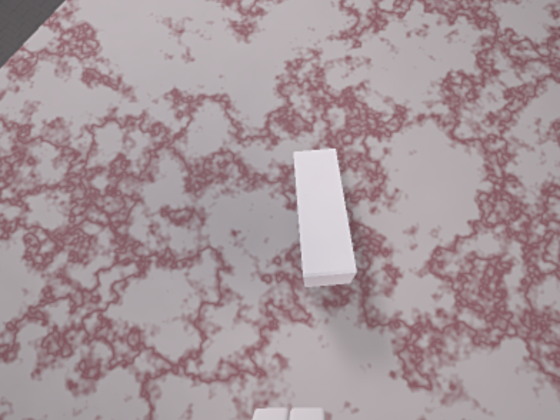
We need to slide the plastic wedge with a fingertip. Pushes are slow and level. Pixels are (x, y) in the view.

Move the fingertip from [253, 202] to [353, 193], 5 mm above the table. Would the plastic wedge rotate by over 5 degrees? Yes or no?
Yes
